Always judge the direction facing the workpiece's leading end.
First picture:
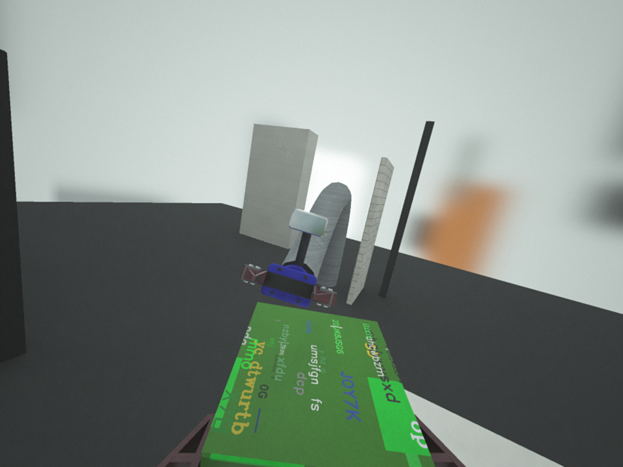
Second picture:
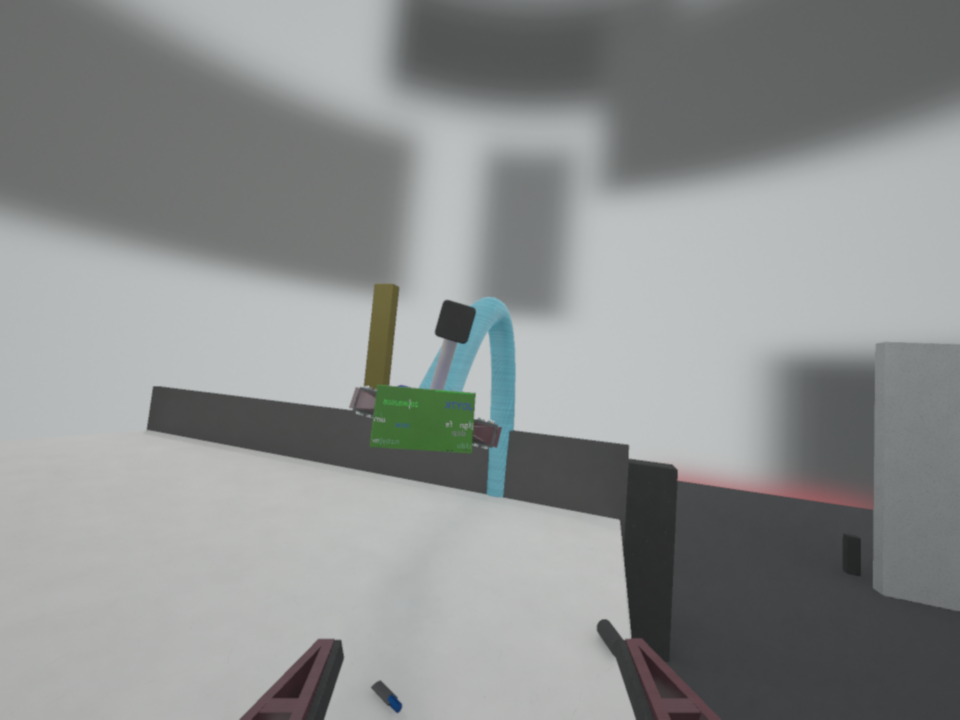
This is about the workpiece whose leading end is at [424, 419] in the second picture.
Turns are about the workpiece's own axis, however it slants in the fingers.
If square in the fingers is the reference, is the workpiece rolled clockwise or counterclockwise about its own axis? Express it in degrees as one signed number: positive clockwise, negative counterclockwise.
-11
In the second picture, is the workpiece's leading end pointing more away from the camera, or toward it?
Toward
